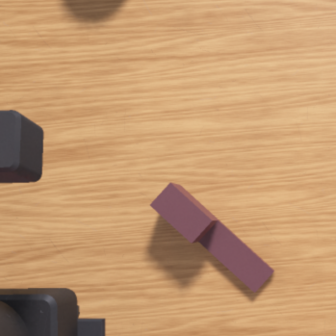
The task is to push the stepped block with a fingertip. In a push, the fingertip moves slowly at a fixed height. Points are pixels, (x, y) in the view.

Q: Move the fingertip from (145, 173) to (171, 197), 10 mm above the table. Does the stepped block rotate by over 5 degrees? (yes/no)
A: no
